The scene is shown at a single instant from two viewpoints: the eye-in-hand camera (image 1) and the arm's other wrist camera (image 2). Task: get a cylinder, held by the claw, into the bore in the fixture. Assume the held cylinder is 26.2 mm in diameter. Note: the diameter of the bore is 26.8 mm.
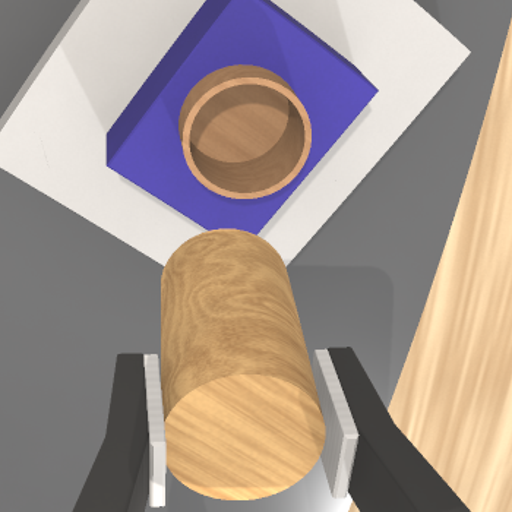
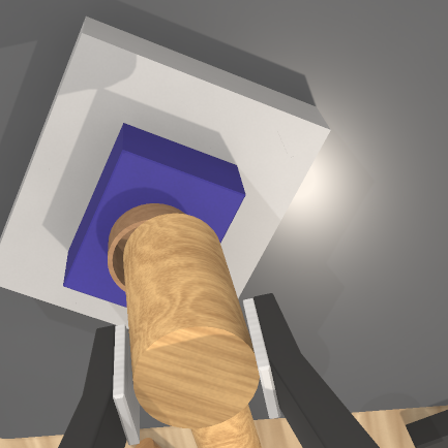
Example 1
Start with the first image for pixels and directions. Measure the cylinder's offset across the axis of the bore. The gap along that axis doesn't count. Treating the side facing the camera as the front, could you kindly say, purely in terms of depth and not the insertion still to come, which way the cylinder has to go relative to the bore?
Toward the front
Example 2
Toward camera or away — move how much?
16.0 mm toward the camera.
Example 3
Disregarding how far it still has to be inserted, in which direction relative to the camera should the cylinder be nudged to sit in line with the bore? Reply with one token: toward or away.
toward
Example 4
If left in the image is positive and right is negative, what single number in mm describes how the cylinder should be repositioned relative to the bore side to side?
-14.4 mm
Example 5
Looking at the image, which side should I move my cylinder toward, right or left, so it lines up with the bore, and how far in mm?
Right, 14.4 mm
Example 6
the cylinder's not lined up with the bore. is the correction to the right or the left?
to the right
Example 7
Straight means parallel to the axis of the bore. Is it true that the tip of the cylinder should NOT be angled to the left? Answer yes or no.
no
